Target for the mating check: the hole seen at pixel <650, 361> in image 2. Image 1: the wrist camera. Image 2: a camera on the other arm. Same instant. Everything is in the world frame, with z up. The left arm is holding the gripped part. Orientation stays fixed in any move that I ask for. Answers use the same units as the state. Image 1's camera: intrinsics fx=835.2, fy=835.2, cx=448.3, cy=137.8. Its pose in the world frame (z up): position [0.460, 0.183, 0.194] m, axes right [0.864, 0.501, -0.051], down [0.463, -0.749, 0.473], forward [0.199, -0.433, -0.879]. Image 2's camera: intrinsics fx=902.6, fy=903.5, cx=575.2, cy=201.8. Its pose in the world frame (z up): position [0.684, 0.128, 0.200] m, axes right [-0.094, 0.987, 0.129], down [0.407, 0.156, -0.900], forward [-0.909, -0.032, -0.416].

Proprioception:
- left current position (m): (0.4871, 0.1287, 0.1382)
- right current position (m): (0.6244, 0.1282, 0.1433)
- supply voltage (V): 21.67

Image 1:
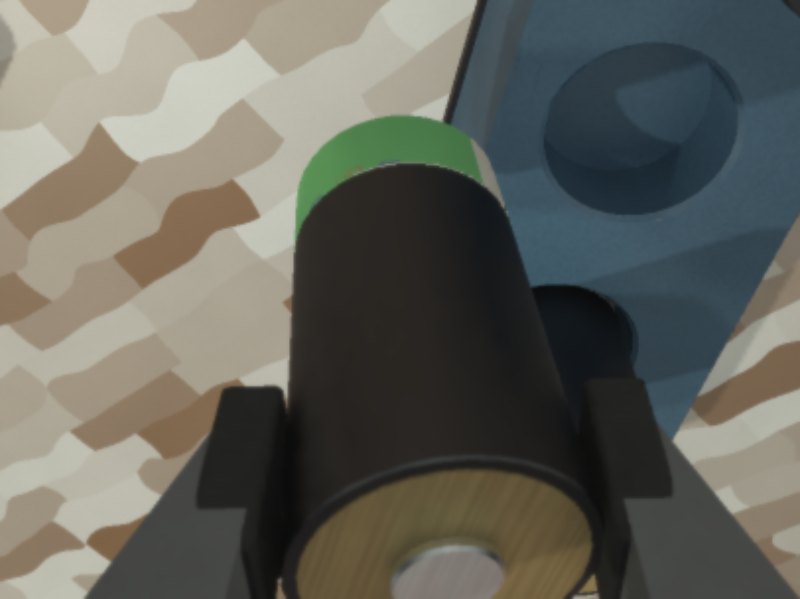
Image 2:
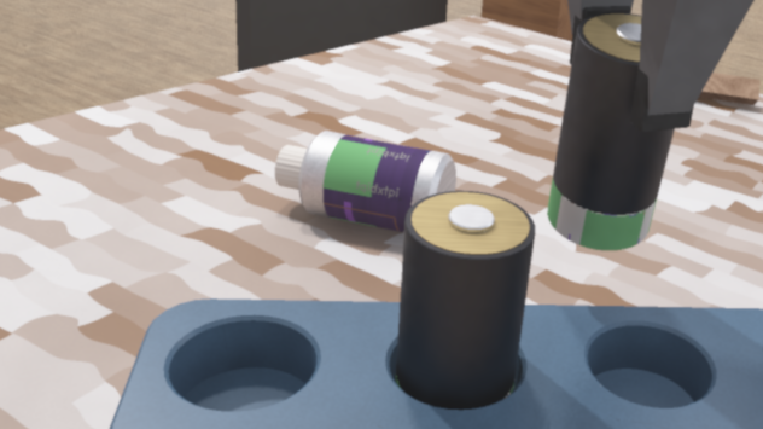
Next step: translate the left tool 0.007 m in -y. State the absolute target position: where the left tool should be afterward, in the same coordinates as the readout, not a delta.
(0.4871, 0.1217, 0.1382)
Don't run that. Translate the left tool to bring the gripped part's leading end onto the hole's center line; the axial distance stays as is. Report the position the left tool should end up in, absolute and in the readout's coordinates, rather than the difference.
(0.5181, 0.1460, 0.1355)
